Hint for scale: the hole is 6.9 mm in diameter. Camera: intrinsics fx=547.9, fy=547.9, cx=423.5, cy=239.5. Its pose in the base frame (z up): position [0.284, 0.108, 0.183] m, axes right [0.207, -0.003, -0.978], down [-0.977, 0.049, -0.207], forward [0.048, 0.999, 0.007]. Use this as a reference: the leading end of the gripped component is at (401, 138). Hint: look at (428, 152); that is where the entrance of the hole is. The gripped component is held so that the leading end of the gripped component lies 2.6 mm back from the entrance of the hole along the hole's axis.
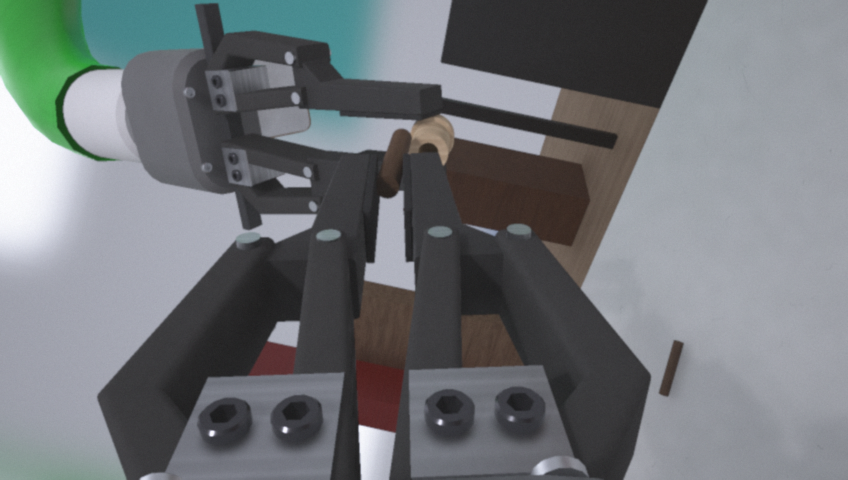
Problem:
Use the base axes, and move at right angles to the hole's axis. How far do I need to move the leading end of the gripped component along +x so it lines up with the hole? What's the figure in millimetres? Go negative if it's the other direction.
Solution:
-3.3
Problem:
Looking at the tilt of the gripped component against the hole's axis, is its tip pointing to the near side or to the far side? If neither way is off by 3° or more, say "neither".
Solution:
Near side
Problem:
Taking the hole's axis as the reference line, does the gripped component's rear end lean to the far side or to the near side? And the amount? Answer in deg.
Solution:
5° to the far side
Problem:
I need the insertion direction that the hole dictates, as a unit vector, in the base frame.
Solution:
[0.47, 0.88, 0.02]
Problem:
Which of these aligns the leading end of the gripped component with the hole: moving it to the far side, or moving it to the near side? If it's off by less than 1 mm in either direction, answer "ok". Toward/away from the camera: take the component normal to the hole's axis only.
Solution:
Far side
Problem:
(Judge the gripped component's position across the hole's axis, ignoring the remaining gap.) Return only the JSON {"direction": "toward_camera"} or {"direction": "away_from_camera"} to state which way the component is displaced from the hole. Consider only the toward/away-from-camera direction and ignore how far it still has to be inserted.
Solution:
{"direction": "toward_camera"}
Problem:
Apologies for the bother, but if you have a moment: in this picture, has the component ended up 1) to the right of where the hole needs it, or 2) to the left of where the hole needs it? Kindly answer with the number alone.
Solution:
2
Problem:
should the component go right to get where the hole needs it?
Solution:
yes
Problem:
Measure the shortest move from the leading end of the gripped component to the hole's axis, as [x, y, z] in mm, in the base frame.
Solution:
[-3.3, 2.0, -9.4]
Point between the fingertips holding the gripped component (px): (391, 176)
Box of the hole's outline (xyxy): [418, 142, 438, 162]
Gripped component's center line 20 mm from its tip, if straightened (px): (394, 155)
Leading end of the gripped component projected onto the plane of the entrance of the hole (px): (402, 136)
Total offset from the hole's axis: 10.1 mm
